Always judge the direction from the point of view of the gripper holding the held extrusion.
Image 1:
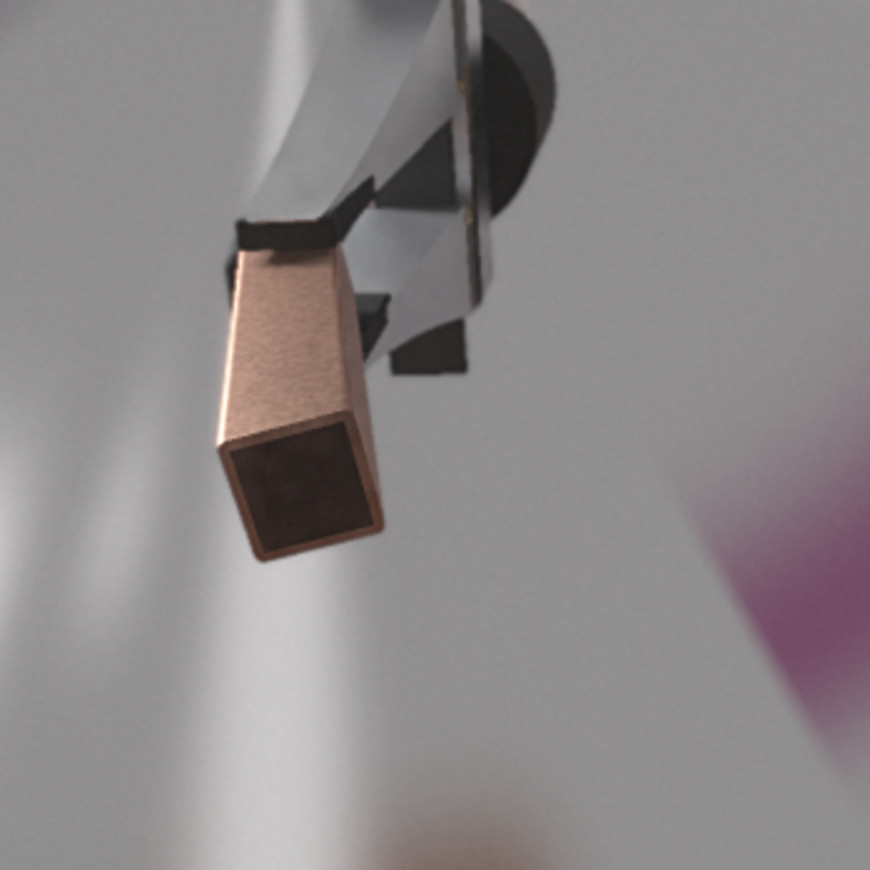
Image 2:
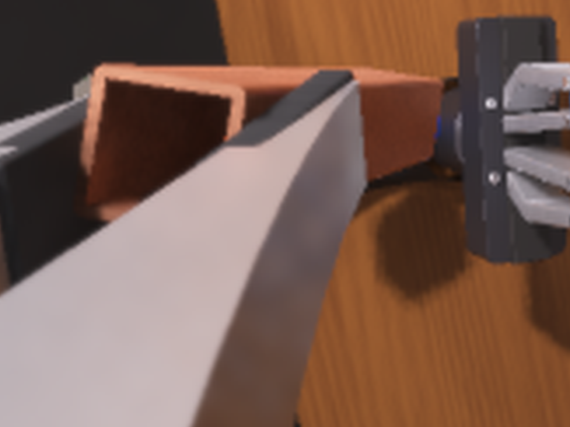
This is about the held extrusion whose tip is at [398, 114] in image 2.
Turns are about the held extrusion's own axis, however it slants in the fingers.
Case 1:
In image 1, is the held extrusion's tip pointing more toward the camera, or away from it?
Toward
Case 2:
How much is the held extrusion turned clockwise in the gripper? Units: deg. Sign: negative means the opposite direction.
9
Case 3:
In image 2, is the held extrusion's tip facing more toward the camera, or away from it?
Away
